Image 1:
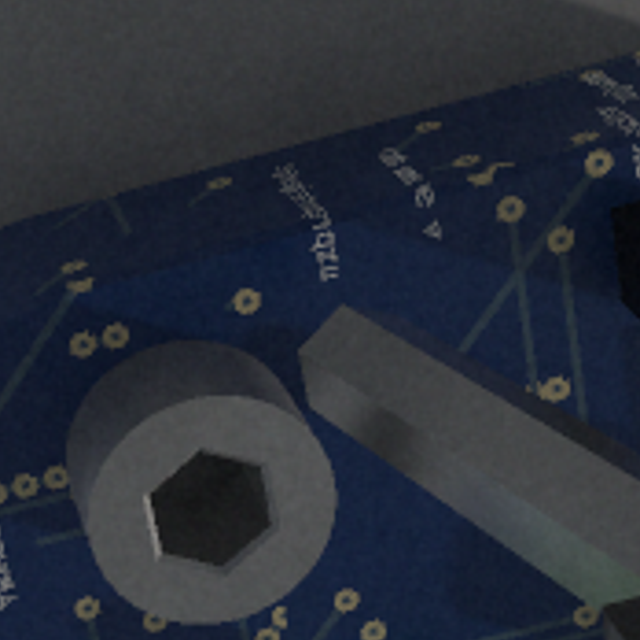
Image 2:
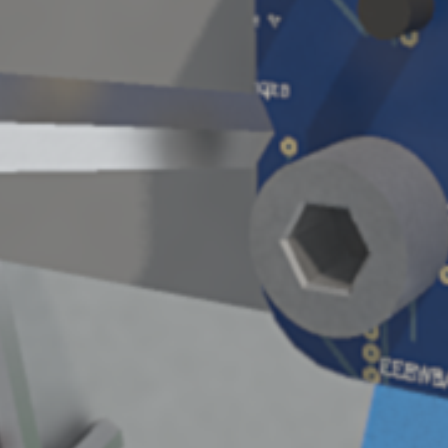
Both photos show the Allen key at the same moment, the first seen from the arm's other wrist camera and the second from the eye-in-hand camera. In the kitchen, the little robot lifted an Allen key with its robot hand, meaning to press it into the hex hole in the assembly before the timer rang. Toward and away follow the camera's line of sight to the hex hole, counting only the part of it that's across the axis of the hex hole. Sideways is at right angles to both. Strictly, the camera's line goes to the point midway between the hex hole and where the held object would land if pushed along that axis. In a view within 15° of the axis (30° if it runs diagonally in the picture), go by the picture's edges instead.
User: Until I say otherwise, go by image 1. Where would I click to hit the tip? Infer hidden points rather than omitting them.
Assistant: (349, 358)
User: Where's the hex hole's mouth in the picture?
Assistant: (211, 512)
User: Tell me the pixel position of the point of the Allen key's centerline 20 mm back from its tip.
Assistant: (514, 463)
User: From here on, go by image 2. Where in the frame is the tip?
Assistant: (241, 128)
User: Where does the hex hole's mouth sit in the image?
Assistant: (325, 247)
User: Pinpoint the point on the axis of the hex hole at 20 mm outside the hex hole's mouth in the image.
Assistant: (202, 318)
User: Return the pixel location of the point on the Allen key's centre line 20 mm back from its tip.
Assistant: (109, 124)
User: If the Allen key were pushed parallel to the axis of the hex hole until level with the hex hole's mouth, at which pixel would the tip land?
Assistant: (245, 127)
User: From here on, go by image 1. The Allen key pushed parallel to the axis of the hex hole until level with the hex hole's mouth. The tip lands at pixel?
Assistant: (346, 354)
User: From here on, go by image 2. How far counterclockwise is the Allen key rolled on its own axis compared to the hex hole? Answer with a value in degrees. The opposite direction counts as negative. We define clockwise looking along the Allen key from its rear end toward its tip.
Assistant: +1
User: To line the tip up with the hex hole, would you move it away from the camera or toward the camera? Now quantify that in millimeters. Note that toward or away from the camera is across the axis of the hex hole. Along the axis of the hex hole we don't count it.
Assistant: 2.7 mm toward
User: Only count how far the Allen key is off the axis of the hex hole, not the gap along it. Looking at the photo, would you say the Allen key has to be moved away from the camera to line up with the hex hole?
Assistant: No
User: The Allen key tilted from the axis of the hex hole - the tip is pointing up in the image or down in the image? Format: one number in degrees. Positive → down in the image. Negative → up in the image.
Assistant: +10
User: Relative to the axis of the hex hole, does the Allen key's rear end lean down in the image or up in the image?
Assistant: Up
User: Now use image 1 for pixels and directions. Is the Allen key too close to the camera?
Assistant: Yes.
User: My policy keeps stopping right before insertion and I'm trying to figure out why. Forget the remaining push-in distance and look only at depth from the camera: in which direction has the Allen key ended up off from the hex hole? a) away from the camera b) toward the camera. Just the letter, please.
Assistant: b
